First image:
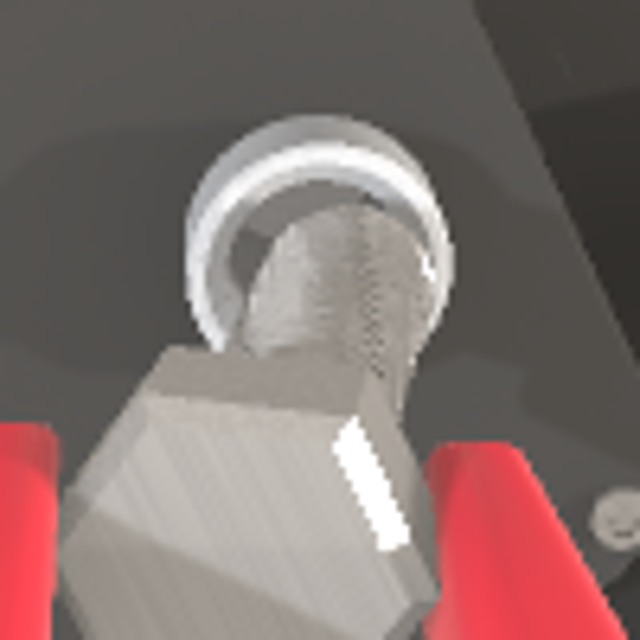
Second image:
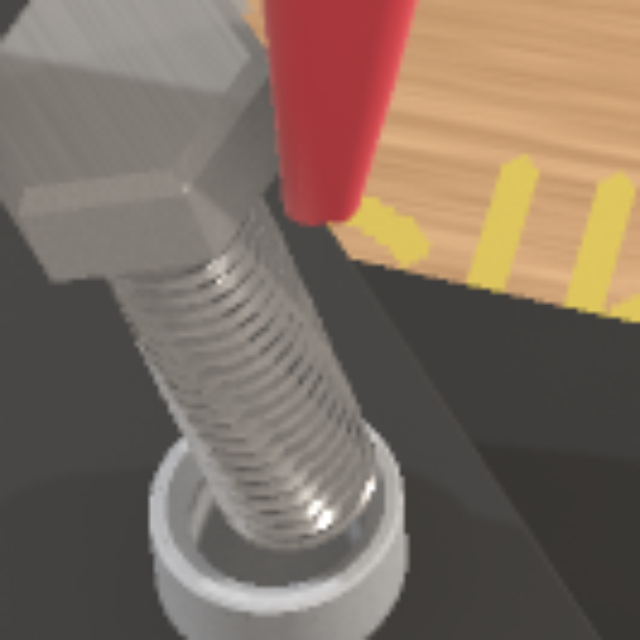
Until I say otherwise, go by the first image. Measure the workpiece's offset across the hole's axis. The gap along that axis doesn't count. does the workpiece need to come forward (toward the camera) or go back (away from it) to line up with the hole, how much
forward, 0.6 mm
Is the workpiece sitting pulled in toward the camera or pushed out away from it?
Pushed out away from the camera, 0.6 mm.
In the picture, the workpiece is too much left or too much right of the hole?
Too much right
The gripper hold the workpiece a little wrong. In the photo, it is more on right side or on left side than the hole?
Right side
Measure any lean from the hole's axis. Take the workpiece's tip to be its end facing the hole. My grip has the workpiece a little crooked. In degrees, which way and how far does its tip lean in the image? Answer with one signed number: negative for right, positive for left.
-11°
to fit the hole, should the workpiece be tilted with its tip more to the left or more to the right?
left
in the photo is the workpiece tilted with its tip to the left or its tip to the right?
right
